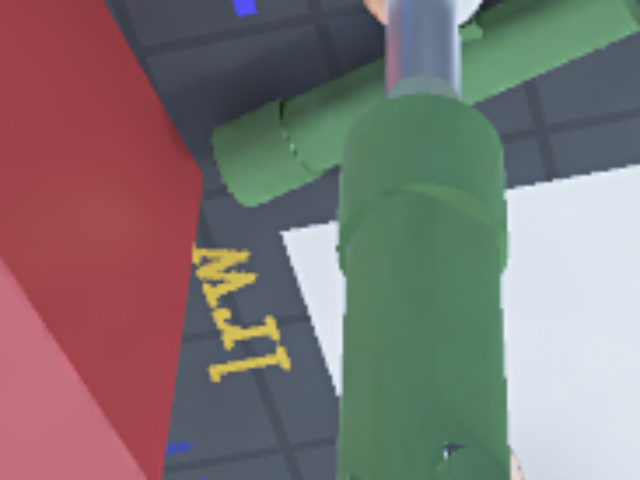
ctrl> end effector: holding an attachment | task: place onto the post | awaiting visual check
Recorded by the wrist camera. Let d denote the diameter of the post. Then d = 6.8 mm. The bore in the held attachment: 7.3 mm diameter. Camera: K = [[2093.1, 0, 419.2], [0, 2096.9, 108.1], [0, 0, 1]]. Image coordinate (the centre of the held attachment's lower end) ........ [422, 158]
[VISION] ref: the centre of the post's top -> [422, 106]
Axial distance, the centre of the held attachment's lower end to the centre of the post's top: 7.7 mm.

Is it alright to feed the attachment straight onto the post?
Yes. It's lined up and straight, so slide it straight on.
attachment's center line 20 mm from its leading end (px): [422, 311]
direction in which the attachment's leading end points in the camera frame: [0.00, -0.58, 0.82]
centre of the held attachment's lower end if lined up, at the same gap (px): [423, 157]
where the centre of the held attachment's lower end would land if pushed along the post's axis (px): [422, 106]
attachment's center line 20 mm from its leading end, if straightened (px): [422, 310]
